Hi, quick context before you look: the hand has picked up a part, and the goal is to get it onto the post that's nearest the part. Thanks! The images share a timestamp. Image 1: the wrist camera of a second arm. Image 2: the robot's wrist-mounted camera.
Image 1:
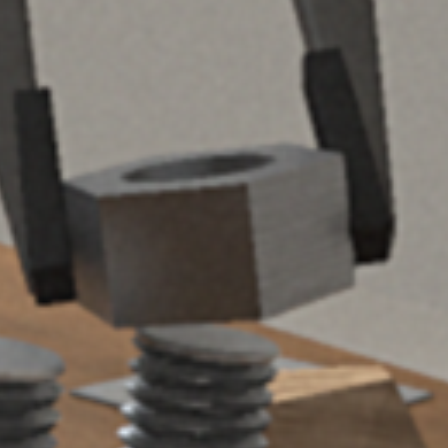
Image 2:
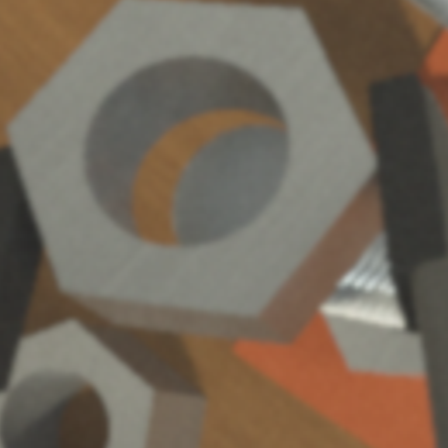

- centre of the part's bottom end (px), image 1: (212, 296)
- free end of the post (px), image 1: (207, 335)
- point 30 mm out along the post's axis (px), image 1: (235, 146)
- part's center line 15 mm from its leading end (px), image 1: (201, 202)
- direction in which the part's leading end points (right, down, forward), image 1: [0.14, 0.97, 0.19]
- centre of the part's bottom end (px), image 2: (225, 195)
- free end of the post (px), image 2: (246, 204)
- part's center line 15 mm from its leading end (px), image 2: (196, 162)
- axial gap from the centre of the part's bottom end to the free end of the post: 6 mm
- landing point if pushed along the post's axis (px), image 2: (247, 204)
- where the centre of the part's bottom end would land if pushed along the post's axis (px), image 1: (206, 335)
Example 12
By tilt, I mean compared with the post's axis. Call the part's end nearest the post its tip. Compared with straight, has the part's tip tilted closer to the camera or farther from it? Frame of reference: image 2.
Farther from the camera.
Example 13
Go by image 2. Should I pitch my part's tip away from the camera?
No.
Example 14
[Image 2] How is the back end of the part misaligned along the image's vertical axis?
Tilted up
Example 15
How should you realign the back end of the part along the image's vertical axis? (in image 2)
Tilt it down
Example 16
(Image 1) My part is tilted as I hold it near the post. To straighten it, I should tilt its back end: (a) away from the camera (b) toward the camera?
a
